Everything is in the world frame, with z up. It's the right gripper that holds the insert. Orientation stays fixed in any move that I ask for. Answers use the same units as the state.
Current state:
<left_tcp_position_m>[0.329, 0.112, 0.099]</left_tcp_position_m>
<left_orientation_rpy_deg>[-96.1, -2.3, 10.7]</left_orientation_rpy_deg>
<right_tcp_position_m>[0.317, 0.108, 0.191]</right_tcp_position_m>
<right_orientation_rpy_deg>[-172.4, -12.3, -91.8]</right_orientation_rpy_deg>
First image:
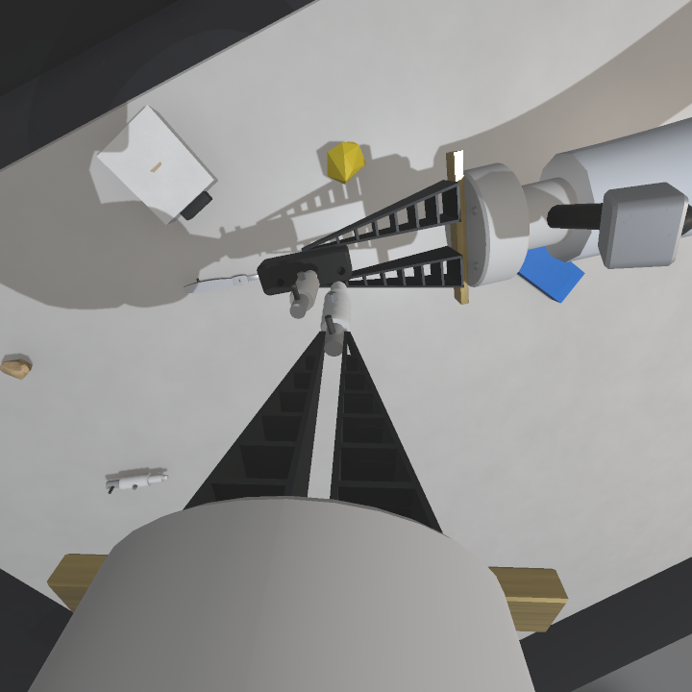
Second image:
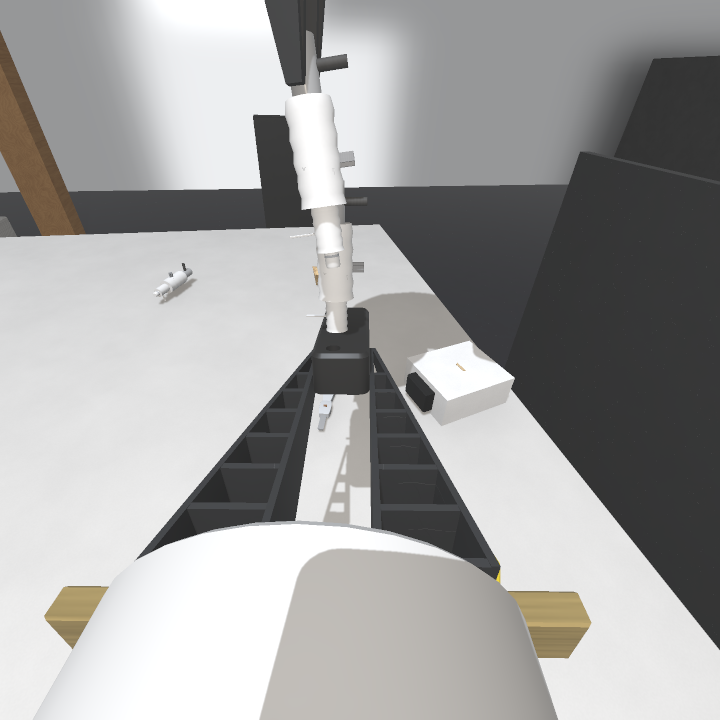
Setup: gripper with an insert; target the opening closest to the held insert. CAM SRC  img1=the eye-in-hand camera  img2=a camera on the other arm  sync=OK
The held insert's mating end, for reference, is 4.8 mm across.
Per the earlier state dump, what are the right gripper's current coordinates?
[0.317, 0.108, 0.191]
